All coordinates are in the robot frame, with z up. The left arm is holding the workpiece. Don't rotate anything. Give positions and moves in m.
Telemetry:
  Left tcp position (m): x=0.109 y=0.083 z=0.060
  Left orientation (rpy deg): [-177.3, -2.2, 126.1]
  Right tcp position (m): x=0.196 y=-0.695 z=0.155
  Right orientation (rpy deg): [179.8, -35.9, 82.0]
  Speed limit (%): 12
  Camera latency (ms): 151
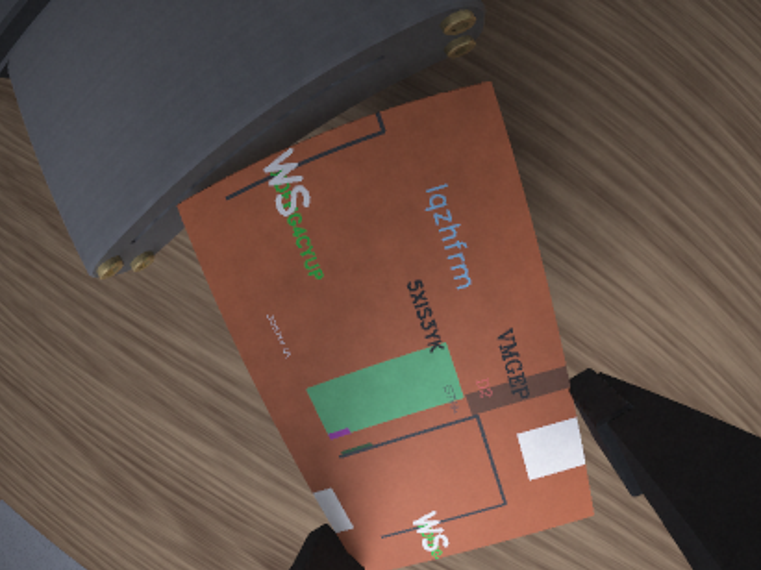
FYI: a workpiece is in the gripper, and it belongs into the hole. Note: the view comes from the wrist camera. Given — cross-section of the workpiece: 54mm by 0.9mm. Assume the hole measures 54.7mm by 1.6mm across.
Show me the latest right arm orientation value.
[179.8, -35.9, 82.0]
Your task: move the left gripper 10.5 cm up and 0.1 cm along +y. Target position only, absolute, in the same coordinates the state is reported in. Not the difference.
x=0.109 y=0.084 z=0.165
